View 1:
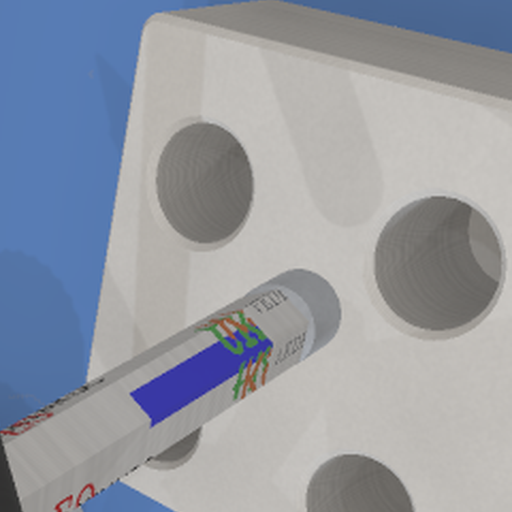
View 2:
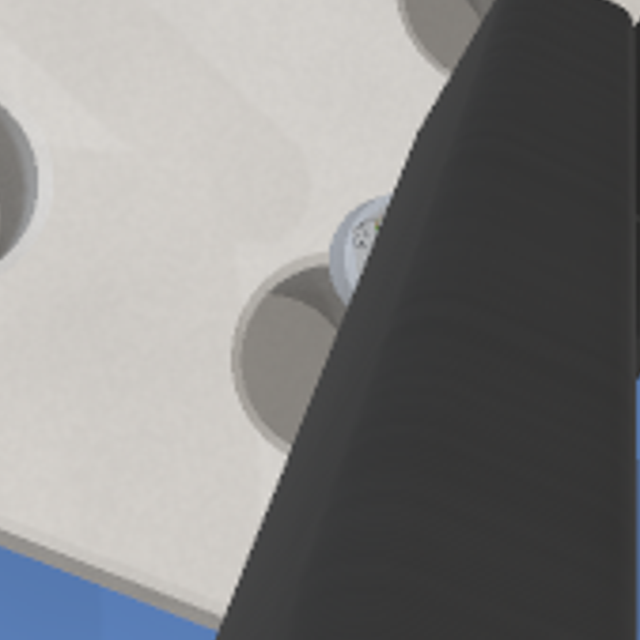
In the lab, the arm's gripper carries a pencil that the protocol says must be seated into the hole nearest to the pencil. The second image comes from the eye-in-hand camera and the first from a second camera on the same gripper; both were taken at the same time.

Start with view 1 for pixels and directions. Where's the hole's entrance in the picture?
(431, 266)
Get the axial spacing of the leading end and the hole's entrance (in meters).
0.0188
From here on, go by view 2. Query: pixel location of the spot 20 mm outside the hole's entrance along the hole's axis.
(408, 340)
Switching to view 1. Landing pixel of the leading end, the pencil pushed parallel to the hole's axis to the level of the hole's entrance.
(385, 278)
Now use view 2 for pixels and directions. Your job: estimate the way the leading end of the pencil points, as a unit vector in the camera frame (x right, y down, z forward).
[-0.33, 0.06, 0.94]
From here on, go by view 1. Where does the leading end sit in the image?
(305, 308)
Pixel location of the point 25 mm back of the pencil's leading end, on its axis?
(196, 373)
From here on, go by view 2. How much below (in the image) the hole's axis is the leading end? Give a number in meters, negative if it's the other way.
-0.0064
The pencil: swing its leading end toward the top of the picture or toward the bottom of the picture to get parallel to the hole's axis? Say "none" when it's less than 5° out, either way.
none
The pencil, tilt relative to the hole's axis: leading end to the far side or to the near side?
far side
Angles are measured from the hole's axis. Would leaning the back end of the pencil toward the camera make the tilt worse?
Yes
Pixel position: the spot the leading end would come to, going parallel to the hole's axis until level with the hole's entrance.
(329, 286)
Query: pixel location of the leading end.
(391, 261)
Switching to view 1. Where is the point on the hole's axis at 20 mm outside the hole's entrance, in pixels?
(346, 299)
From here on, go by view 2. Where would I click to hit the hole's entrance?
(340, 359)
